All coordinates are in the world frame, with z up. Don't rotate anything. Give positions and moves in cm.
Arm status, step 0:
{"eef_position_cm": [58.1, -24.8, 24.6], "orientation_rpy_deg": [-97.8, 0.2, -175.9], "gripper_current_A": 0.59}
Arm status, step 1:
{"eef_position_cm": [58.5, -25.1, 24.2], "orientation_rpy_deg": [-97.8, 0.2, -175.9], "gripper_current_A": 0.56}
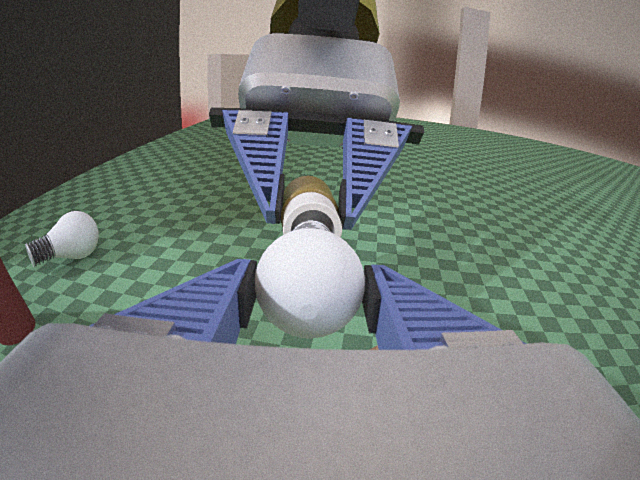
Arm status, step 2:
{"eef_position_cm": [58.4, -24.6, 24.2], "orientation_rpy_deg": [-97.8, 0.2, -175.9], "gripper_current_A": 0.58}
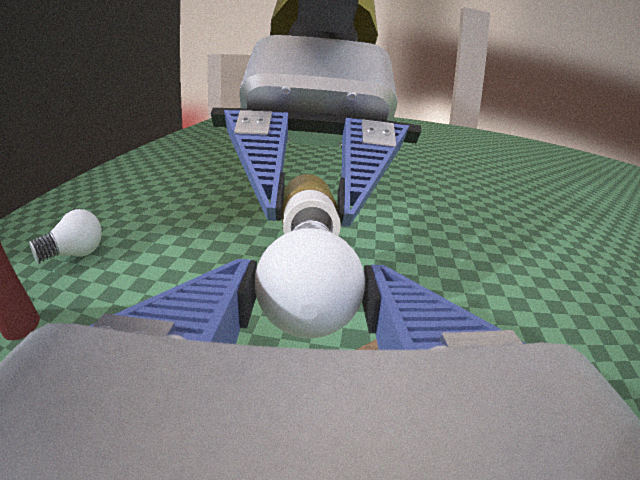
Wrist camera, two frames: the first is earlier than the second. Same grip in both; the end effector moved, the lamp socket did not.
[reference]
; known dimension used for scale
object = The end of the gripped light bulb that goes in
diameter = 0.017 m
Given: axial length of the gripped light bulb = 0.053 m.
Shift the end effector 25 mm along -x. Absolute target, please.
[55.9, -24.6, 24.2]
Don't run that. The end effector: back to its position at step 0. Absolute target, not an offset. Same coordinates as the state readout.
[58.1, -24.8, 24.6]
